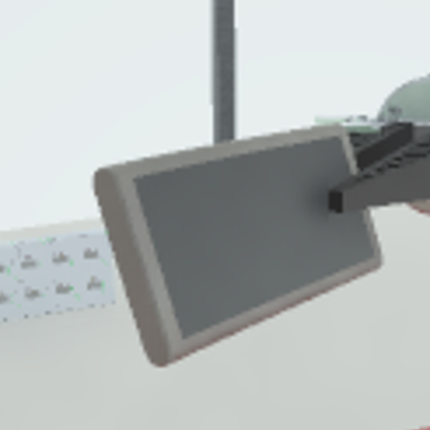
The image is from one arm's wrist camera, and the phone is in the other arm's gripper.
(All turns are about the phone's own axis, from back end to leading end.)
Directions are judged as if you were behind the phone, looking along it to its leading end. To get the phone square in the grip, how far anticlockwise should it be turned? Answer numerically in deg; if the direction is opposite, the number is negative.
19
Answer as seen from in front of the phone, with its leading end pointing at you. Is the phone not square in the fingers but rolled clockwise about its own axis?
no
